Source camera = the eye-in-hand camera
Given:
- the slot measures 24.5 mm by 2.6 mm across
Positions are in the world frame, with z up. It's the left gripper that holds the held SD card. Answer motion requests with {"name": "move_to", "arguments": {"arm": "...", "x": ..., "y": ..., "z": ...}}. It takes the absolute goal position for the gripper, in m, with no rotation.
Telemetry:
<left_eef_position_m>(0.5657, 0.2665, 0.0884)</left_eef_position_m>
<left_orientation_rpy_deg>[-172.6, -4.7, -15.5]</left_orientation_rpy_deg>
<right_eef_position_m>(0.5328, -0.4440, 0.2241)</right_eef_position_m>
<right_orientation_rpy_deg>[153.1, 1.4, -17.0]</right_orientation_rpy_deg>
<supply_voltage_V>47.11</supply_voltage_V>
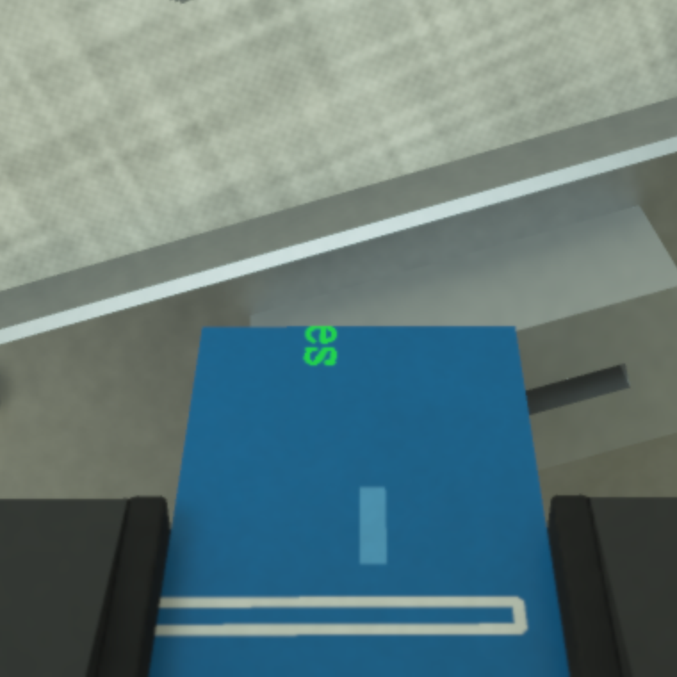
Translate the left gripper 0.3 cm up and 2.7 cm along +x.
{"name": "move_to", "arguments": {"arm": "left", "x": 0.5927, "y": 0.2665, "z": 0.0914}}
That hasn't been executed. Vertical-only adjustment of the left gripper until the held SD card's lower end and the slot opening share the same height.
{"name": "move_to", "arguments": {"arm": "left", "x": 0.5657, "y": 0.2665, "z": 0.0852}}
